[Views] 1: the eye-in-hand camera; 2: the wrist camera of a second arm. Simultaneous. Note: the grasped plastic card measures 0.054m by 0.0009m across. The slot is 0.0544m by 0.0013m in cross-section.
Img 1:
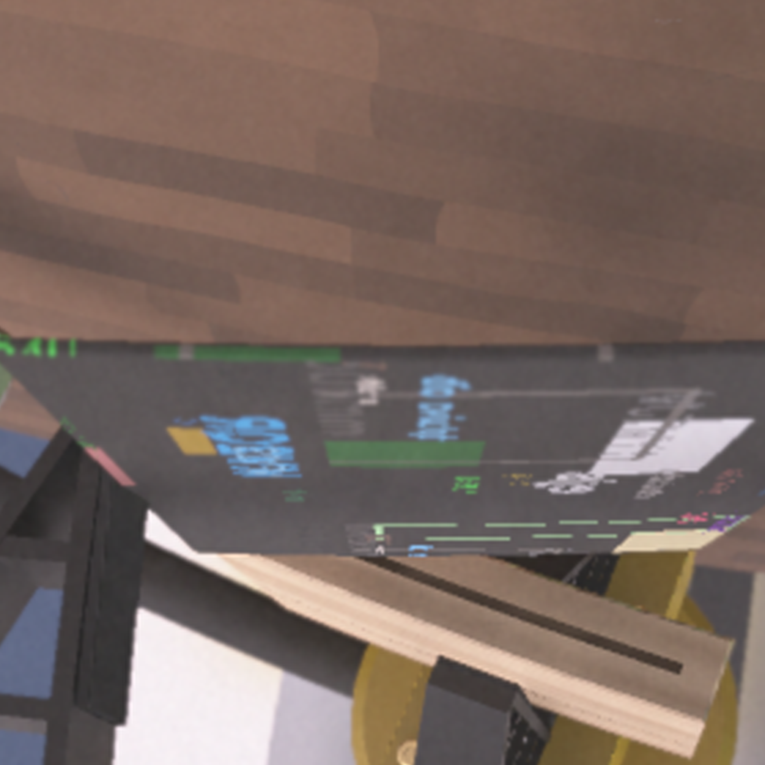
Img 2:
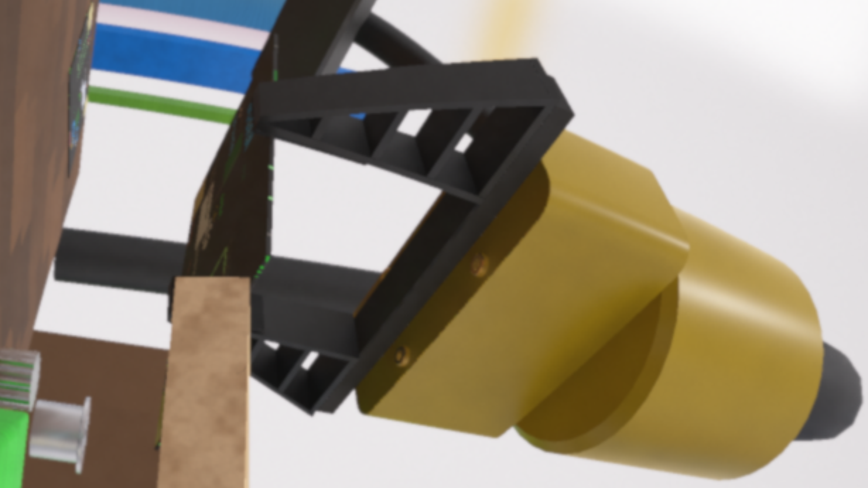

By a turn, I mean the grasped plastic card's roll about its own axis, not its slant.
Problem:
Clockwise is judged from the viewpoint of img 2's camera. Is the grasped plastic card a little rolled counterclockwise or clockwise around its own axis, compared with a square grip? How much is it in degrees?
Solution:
clockwise, 2°

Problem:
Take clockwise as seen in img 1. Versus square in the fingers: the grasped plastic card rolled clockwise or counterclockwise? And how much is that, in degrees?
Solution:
counterclockwise, 2°

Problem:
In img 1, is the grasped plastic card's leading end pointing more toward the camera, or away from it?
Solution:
away

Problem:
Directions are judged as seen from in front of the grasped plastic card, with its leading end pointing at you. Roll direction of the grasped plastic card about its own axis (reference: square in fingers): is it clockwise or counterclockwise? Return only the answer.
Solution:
clockwise
